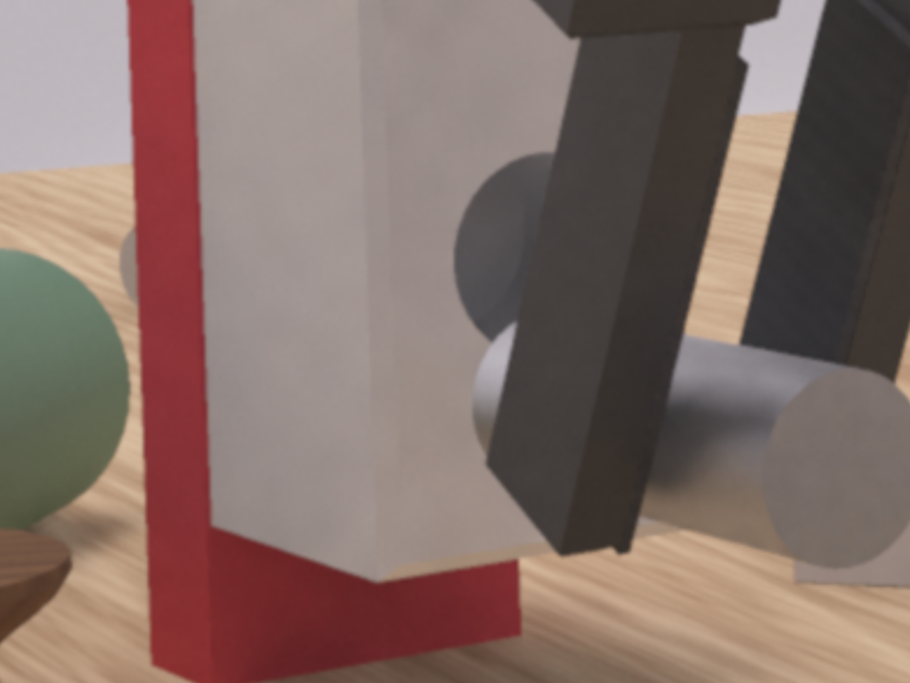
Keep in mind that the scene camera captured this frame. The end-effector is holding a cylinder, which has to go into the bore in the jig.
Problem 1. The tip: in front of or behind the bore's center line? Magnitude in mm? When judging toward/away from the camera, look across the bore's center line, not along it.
in front, 9 mm
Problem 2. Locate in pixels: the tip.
(550,398)
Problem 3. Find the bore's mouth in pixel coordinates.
(544,254)
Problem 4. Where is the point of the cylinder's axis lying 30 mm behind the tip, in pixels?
(783,453)
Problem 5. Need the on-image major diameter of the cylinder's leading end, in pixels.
179 px
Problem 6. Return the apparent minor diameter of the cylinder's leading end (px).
151 px
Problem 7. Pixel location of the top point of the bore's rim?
(566,154)
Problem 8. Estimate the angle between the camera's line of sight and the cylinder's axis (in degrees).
31°
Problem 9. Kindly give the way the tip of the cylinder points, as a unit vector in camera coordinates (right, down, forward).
[-0.59, -0.01, 0.81]
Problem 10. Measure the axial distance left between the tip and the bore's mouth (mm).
21 mm
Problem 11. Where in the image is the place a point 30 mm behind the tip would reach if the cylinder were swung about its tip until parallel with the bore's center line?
(783,453)
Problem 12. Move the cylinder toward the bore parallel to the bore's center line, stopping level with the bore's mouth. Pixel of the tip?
(413,365)
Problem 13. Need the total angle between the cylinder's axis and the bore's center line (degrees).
0°
